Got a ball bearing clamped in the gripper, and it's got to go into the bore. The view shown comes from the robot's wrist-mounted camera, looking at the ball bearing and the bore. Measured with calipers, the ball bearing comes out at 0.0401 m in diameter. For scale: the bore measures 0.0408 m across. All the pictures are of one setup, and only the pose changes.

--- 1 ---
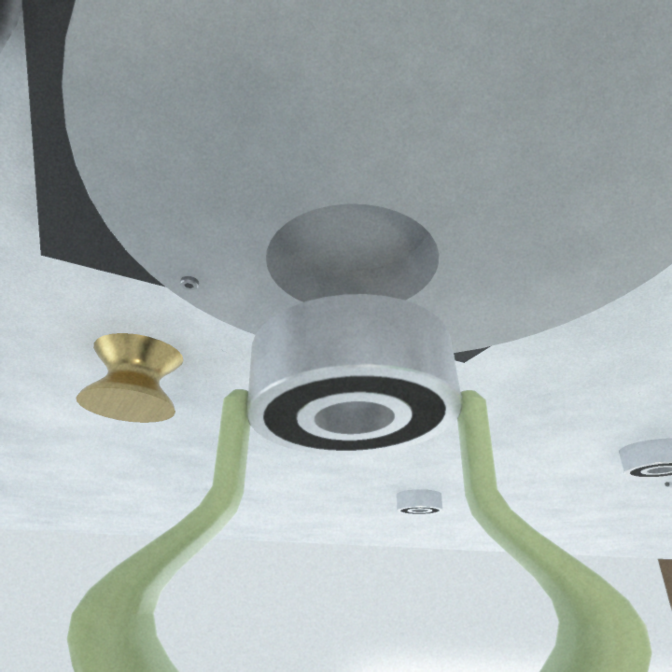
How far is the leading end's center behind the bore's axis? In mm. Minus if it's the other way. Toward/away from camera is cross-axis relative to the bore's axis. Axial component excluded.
-5

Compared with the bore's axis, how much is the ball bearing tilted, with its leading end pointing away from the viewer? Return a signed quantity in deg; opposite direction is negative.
4

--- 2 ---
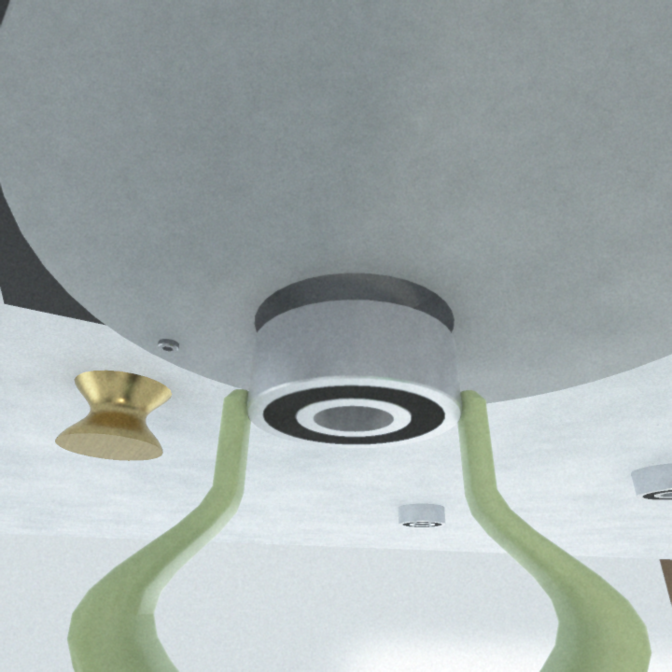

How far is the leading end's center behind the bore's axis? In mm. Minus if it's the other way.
0

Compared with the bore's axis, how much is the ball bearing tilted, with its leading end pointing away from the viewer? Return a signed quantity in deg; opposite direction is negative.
0

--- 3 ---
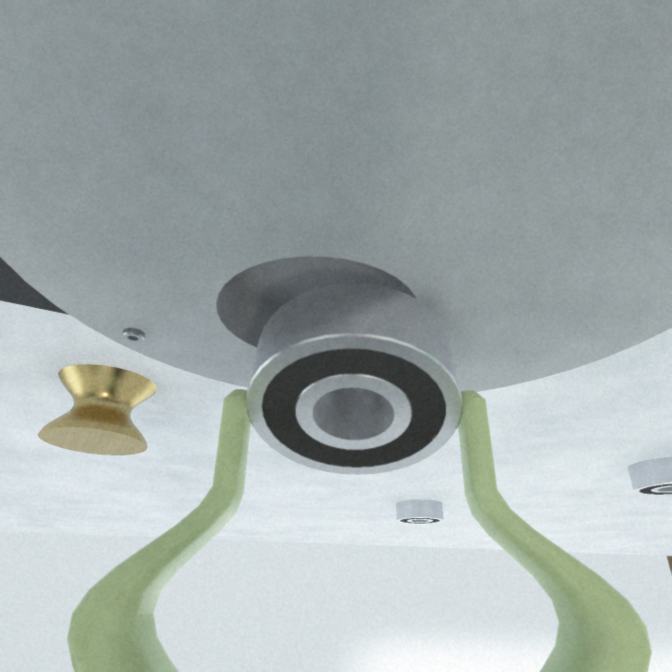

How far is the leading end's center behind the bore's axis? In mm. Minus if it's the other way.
6

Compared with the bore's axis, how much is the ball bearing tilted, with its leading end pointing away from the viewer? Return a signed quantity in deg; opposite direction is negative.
20

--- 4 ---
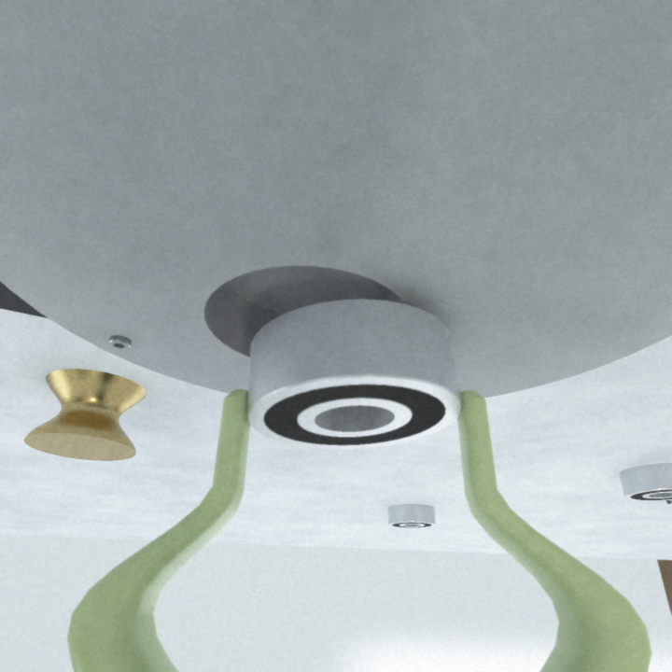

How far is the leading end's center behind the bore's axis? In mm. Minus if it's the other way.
3

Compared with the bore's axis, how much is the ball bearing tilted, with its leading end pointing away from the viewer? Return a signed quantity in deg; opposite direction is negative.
1

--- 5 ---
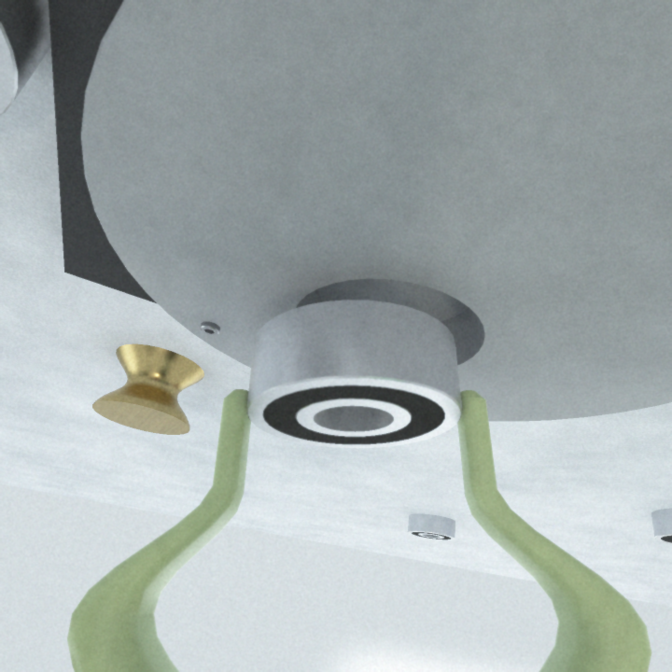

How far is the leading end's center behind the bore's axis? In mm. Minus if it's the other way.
-4

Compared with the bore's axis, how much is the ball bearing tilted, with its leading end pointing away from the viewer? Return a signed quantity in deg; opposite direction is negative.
0

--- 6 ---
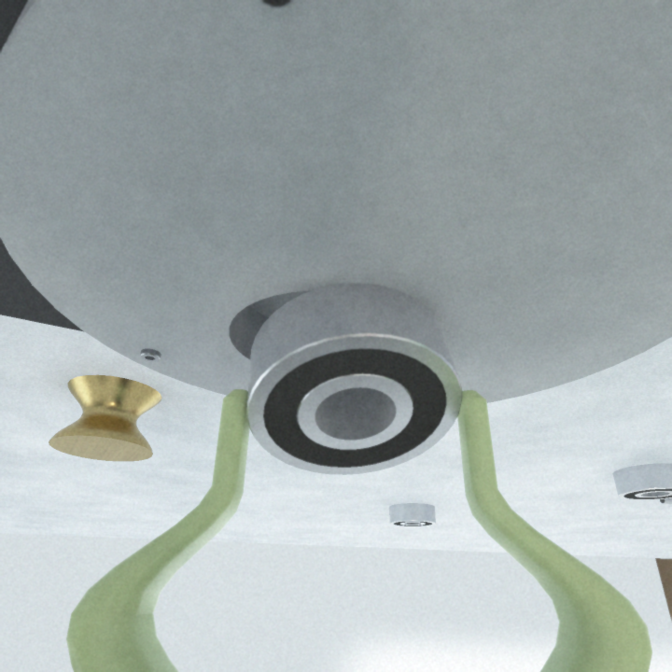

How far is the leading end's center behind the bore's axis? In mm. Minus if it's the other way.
-5

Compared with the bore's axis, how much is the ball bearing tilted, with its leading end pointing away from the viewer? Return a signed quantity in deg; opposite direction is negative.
20

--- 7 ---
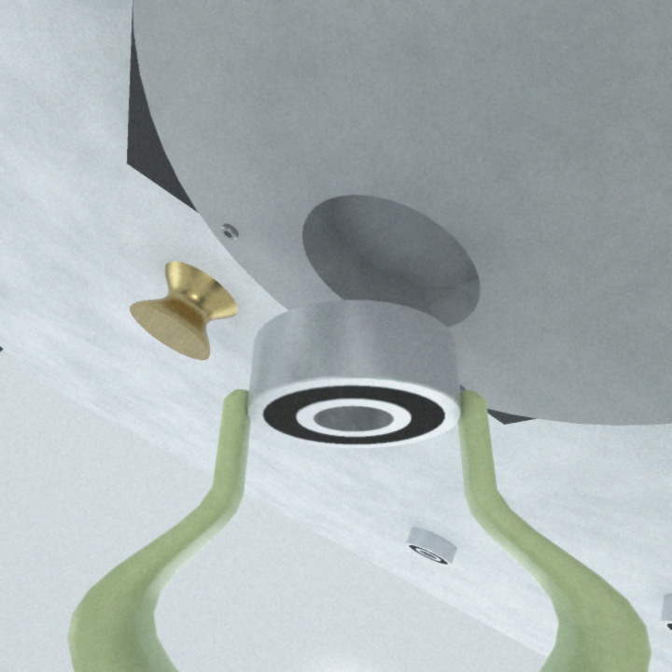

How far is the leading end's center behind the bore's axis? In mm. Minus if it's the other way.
2

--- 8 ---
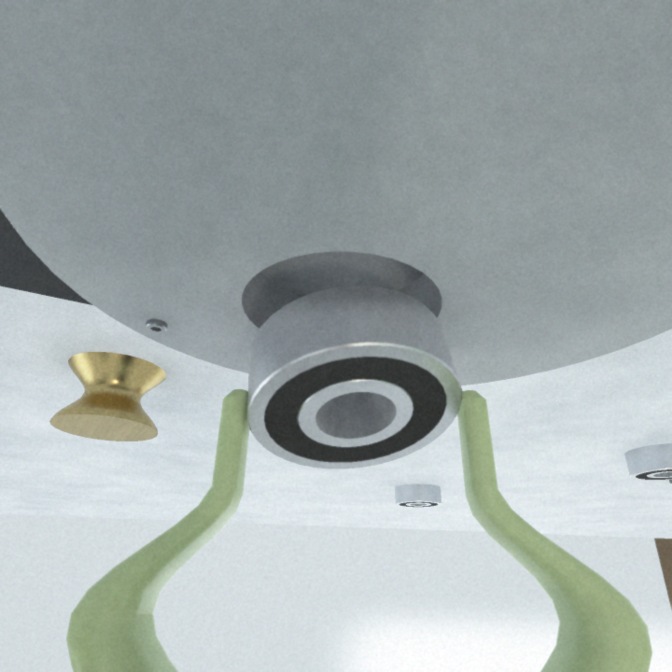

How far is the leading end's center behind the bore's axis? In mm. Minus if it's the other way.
4

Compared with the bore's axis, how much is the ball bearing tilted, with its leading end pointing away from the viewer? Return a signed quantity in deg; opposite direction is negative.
17
